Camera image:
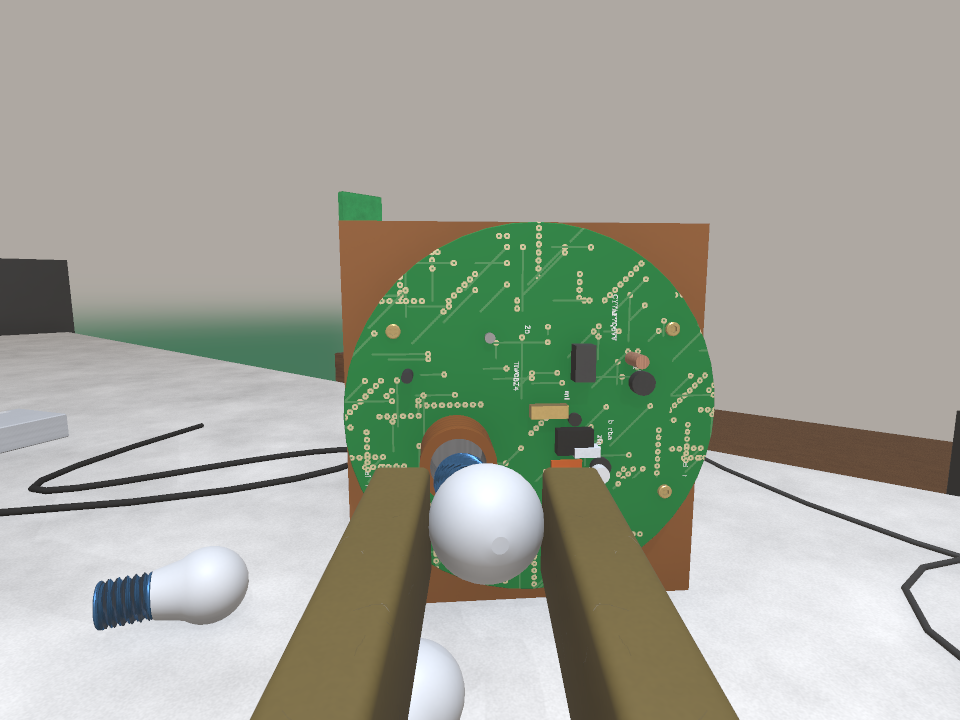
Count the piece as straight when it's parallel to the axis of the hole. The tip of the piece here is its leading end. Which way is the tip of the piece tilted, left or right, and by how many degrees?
Left, 7 degrees
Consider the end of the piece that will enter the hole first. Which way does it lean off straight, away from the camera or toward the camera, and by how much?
Away from the camera, 2°
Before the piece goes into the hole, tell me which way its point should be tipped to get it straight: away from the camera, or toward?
Toward
